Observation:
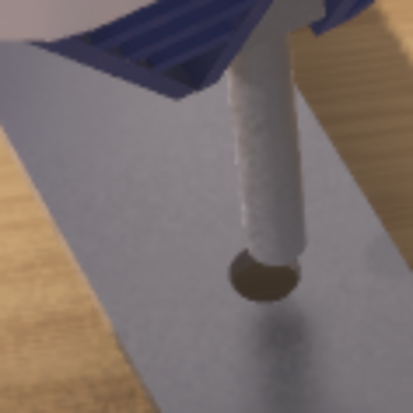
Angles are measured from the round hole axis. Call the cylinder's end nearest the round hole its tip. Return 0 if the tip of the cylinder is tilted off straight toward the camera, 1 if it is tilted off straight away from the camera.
1
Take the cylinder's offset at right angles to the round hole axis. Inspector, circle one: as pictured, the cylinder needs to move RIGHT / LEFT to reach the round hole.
Left
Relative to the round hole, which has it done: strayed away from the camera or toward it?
toward
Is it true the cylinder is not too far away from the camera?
Yes
